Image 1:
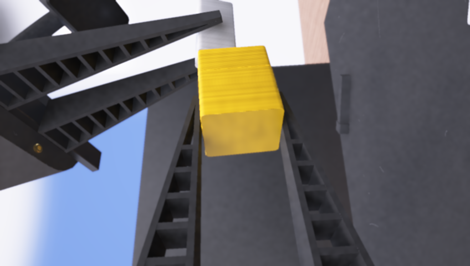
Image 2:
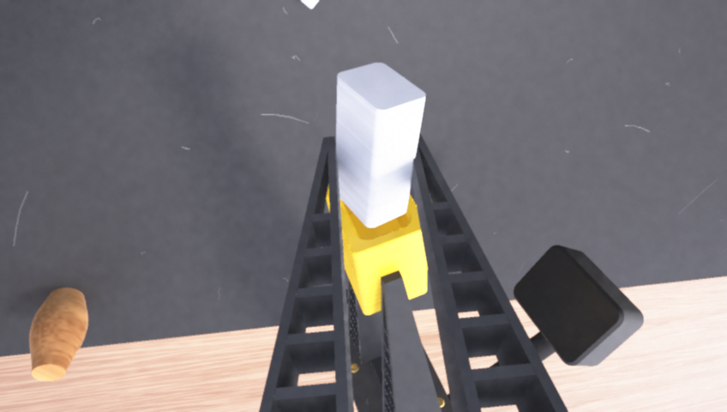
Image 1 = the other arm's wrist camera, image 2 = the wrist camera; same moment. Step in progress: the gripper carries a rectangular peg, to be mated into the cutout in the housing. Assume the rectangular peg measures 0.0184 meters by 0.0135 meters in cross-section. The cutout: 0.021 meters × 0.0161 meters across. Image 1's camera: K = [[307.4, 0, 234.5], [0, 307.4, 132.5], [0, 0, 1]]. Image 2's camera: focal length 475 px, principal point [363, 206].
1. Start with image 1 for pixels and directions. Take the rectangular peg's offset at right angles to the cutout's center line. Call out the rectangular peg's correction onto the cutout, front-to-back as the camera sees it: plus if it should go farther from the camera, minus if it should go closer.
-2.4 mm
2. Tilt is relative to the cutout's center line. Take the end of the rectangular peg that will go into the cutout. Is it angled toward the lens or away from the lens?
Away from the lens
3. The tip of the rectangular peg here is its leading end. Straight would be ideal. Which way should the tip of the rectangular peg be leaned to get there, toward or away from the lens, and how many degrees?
Toward the lens, 10°
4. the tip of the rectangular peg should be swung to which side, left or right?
right
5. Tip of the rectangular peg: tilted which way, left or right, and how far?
4° to the left
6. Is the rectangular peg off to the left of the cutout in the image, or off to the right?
It's off to the left.
